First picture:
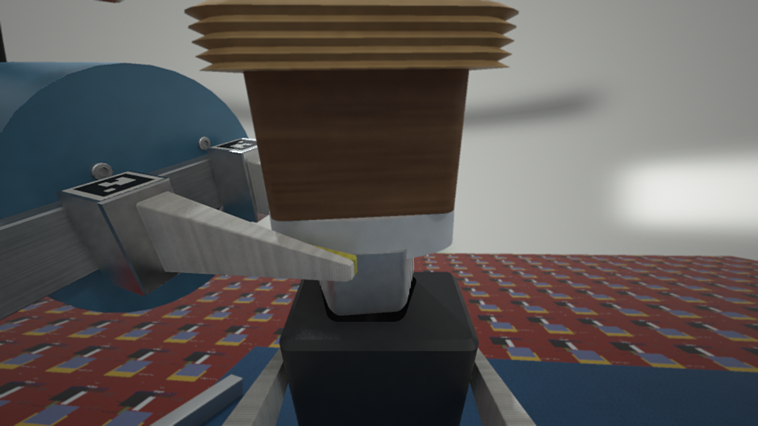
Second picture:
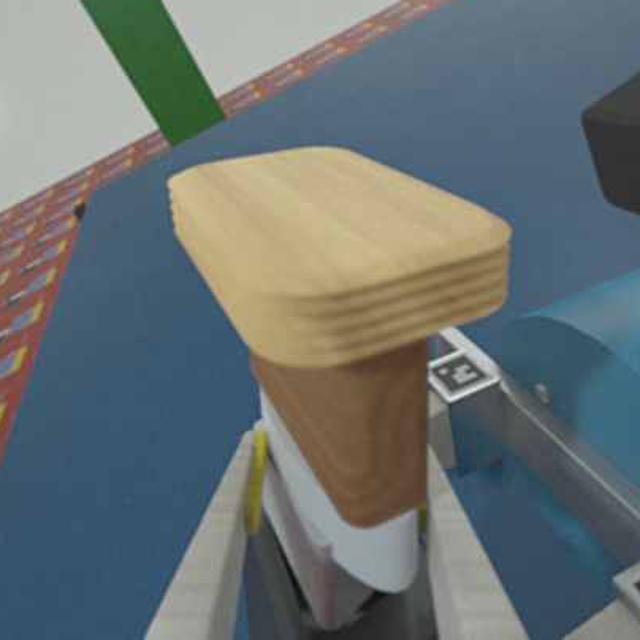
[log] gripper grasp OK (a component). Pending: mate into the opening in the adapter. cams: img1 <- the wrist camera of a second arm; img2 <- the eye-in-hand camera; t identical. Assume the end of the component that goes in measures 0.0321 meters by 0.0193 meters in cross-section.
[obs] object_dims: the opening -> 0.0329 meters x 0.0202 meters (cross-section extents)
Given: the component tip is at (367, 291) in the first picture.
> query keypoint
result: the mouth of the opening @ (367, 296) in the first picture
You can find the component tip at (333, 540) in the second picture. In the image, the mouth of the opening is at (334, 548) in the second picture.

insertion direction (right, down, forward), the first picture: [0.00, 0.89, 0.46]

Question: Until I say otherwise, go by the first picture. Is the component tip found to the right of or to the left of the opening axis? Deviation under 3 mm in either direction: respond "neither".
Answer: neither
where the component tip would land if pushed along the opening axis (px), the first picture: (367, 296)
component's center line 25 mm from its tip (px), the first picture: (364, 220)
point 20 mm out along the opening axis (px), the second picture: (332, 465)

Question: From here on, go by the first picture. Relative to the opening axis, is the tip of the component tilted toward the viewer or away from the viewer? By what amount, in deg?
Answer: 2 degrees toward

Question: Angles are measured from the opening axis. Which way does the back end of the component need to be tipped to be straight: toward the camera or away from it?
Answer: The back end needs to be tipped toward the camera.

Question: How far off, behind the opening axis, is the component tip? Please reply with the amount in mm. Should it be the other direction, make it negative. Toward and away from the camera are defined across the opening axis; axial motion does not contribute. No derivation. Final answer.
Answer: 0

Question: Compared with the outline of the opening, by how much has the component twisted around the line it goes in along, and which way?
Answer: Anticlockwise, 5°.

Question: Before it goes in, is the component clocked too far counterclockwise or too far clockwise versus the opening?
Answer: counterclockwise

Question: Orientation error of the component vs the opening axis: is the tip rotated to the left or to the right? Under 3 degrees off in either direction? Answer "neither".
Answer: neither
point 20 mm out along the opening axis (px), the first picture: (365, 243)
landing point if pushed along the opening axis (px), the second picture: (334, 548)
